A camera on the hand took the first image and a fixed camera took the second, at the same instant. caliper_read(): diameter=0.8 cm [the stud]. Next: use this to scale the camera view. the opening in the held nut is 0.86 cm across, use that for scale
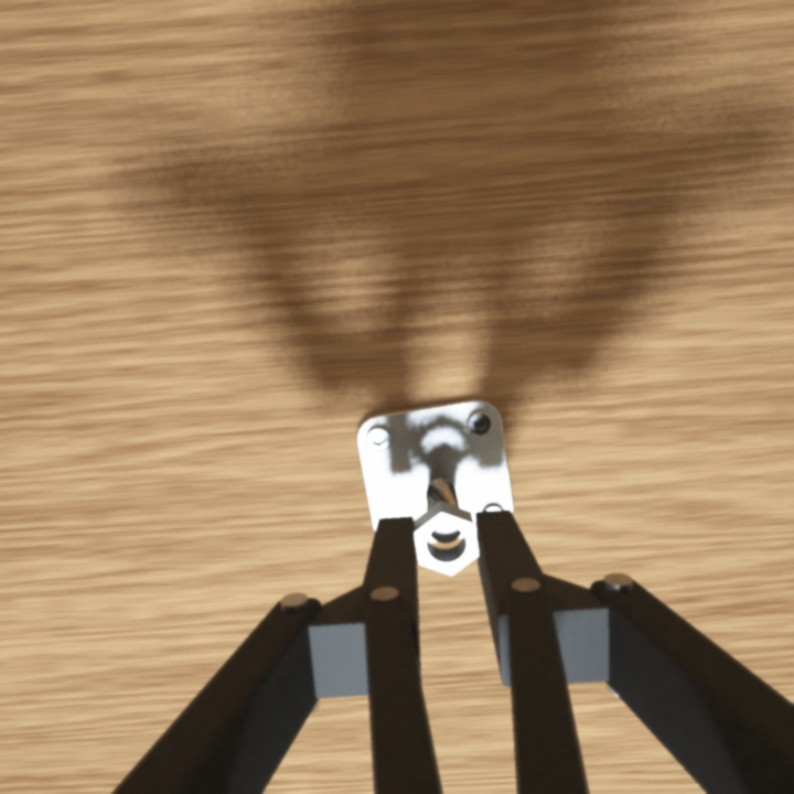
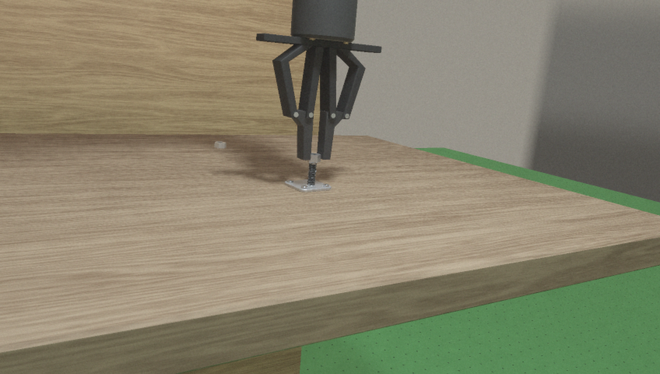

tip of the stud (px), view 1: [445, 528]
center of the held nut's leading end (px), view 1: [444, 531]
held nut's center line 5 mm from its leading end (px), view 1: [446, 540]
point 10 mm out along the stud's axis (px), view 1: [447, 547]
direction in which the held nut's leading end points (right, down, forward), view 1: [0.01, -0.25, 0.97]
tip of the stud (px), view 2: [312, 162]
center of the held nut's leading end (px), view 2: [312, 161]
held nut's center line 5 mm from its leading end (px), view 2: [313, 155]
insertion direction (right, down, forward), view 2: [-0.09, 0.97, 0.22]
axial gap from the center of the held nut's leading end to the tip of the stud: 1 mm
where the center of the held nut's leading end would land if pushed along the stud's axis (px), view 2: [312, 162]
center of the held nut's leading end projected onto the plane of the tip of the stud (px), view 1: [444, 528]
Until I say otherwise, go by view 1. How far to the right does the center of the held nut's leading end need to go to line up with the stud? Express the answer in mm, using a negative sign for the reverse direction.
0
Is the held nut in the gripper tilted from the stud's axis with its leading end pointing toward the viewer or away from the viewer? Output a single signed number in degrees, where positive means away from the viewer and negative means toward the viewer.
-0.3
